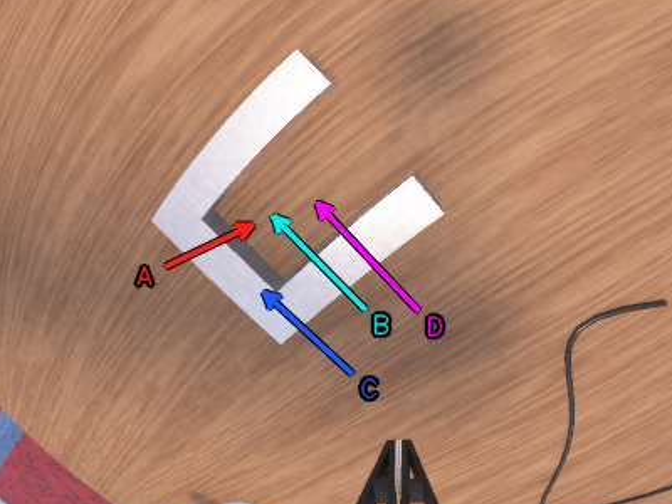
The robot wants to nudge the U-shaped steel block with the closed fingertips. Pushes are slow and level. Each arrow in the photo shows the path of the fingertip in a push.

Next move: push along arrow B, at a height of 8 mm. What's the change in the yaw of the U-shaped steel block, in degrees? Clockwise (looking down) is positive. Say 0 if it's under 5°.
0
